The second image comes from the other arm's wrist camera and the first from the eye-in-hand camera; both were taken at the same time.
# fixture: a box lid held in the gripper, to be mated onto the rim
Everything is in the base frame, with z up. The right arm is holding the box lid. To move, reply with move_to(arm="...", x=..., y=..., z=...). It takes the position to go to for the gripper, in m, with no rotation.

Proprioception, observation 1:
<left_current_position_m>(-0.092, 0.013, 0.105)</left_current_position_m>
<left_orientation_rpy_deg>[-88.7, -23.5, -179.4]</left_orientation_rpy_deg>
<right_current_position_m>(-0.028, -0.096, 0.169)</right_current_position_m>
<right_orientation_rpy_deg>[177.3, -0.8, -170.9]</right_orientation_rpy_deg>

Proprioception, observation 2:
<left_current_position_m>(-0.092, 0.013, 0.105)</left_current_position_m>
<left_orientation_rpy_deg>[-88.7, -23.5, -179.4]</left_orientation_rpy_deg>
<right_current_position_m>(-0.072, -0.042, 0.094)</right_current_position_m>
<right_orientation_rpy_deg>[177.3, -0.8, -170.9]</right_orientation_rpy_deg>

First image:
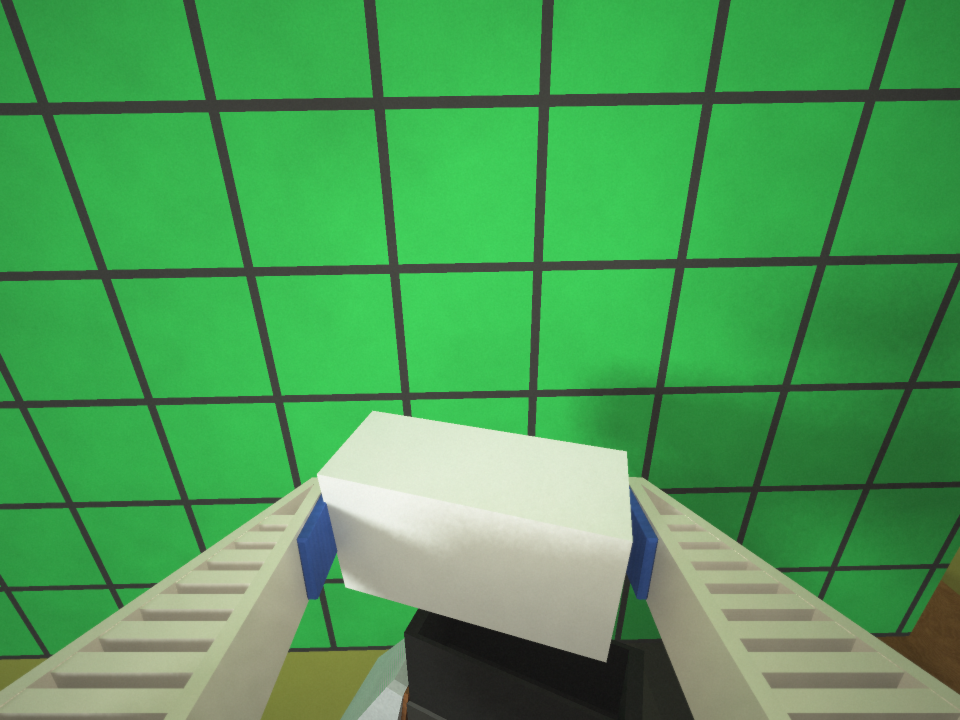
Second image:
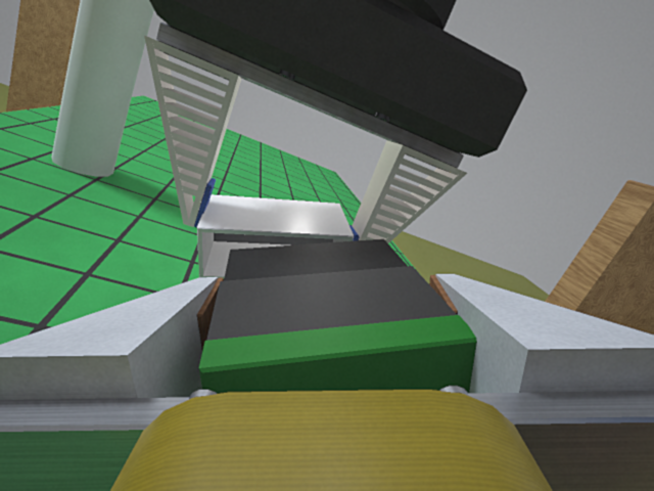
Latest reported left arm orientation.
[-88.7, -23.5, -179.4]

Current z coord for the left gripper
0.105 m
